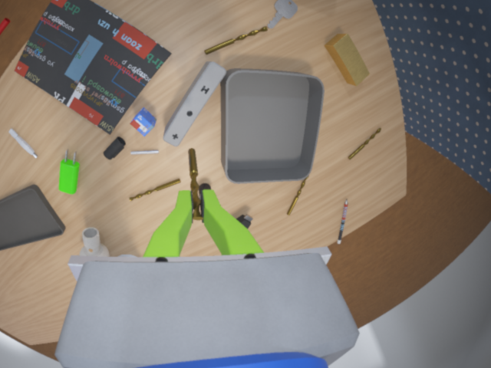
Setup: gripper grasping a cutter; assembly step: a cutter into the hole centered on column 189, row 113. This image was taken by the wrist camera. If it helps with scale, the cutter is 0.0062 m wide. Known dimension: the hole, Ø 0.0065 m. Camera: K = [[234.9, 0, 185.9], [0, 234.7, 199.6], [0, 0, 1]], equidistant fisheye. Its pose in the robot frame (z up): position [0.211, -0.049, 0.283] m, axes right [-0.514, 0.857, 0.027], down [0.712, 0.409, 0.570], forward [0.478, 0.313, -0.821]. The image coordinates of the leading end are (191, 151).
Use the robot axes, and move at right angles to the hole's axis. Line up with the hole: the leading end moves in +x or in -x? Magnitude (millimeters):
-x, 14.9 mm

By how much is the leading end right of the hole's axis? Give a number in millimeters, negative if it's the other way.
-3.1

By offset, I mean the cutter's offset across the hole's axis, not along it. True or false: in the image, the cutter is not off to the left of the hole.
False

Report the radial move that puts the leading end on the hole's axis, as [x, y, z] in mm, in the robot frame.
[-14.9, -8.1, 0.0]

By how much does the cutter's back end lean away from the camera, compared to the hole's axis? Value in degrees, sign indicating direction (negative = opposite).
5.0

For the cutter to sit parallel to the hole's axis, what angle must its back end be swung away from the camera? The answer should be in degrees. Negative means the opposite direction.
-5.0

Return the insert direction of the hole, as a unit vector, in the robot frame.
[0.00, 0.00, -1.00]

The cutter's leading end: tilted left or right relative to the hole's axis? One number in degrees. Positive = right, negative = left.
0.8

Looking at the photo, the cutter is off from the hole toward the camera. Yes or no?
No

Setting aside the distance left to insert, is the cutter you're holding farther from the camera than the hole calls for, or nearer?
Farther

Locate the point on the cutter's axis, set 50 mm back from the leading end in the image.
(195, 186)

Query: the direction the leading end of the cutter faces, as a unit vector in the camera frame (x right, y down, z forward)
[-0.03, -0.64, 0.77]

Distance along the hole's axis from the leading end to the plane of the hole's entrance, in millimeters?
Hard to tell when looking along the axis: about 48 to 75 mm. A look from the side would settle it.

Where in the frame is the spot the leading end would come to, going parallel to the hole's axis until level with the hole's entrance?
(188, 128)

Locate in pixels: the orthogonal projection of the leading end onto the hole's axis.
(192, 131)

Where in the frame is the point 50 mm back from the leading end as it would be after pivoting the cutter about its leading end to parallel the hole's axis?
(195, 180)
